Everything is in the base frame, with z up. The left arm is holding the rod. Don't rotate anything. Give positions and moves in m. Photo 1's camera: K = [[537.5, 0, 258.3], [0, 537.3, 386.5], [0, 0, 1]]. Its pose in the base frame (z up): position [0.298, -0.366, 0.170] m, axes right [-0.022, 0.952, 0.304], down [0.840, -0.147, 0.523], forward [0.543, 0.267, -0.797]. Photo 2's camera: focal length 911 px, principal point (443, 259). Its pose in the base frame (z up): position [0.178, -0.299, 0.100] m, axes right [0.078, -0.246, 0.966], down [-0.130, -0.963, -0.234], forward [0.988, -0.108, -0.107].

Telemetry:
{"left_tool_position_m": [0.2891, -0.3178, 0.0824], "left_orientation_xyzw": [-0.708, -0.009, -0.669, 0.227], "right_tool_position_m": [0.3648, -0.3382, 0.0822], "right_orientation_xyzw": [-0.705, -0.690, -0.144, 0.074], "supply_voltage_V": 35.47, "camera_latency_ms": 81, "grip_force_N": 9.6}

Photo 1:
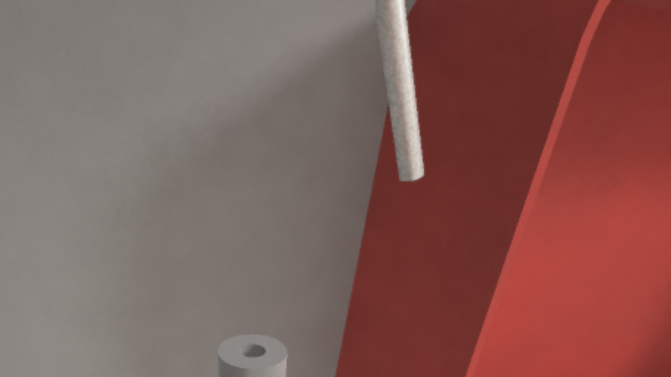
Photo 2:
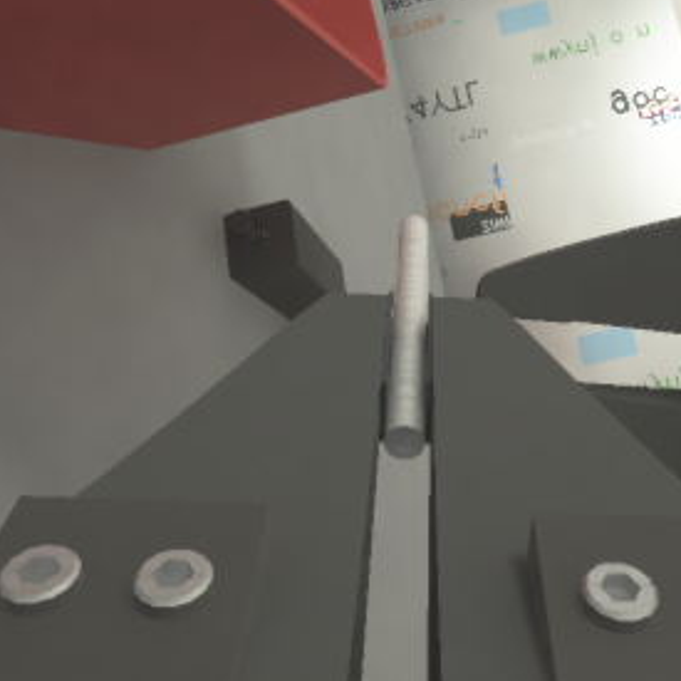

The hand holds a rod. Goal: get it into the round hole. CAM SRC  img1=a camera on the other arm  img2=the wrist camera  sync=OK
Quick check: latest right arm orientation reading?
[-0.705, -0.690, -0.144, 0.074]
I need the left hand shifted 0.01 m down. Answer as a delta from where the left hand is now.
[0.0000, 0.0000, -0.0100]
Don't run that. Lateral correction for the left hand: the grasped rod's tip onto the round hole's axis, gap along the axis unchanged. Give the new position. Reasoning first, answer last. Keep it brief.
Now at [0.2891, -0.3178, 0.0824]
Move by [0.0000, -0.0299, 0.0020]
x: 0.2891 + 0.0000 = 0.2891
y: -0.3178 - 0.0299 = -0.3477
z: 0.0824 + 0.0020 = 0.0844
Final answer: [0.2891, -0.3477, 0.0844]
